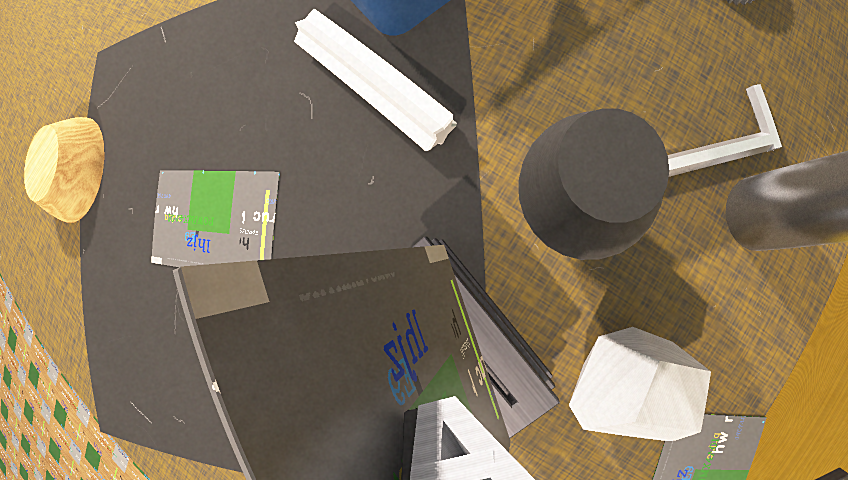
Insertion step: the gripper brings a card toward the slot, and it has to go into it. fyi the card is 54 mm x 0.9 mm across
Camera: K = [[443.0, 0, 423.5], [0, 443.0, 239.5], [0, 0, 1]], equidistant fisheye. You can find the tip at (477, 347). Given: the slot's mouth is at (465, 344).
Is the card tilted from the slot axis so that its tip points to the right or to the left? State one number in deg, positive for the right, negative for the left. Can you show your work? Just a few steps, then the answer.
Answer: Tip at (477, 347)
30 mm back along its center line: (456, 386)
If it were straight, that would be at (463, 381)
The difference has a component of 7.1 px to the left
At about 5.39 px/mm, that's 7.1 / 5.39 = 1.3 mm
Its tail end leans asin(1.3 / 30) = 2° that way, so its tip points to the right
Answer: +2
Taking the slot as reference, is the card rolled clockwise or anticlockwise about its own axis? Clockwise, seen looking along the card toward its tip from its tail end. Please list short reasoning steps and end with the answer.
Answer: Across its tip, its midline runs from (444, 250) to (507, 436)
Matched to the slot, that would run from (413, 268) to (539, 422)
So it's rolled about 20° clockwise
Answer: clockwise
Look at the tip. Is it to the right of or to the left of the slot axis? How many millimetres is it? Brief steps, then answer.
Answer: Tip at (477, 347), slot at (465, 344)
Gap along the axis ≈ 40.7 mm
Pushed straight in, it lands at (487, 322)
Its miss has a component of 22.0 px to the right
Scale that way ≈ 2.92 px/mm
Offset = 22.0 / 2.92 = 7.5 mm
Answer: right, 7.5 mm
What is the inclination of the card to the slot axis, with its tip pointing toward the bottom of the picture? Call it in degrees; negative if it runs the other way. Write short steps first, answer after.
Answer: Tip at (477, 347)
30 mm back along its center line: (456, 386)
If it were straight, that would be at (463, 381)
The difference has a component of 5.6 px toward the bottom of the picture
At about 5.12 px/mm, that's 5.6 / 5.12 = 1.1 mm
Its tail end leans asin(1.1 / 30) = 2° that way, so its tip points toward the top of the picture
Answer: -2
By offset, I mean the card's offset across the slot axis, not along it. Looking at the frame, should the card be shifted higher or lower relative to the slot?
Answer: Lower
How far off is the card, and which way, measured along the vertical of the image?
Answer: 7.9 mm toward the top
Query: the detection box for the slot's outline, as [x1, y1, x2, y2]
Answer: [413, 281, 516, 405]
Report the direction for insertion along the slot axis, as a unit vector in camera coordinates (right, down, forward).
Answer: [0.20, 0.03, 0.98]
